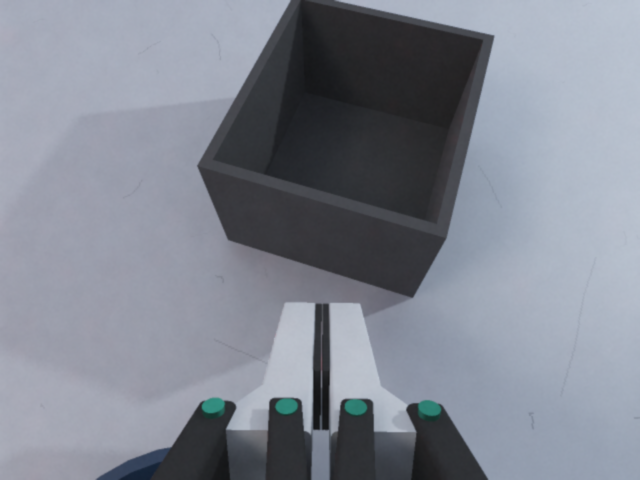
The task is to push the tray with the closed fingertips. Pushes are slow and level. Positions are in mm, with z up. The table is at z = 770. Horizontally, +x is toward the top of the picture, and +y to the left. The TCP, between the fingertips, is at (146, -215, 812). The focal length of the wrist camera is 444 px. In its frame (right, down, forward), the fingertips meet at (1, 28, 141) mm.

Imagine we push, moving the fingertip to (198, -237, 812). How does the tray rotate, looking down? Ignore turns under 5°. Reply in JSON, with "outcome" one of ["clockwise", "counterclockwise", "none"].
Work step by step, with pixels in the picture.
The push goes from (321, 329) to (379, 191).
In the picture, it goes mostly up.
The center of mass is at (352, 151). Projected to the push's height, it's at (356, 121).
The push's line passes right of the center of mass.
Pushing up, right of the center of mass, turns it counterclockwise.
Answer: {"outcome": "counterclockwise"}
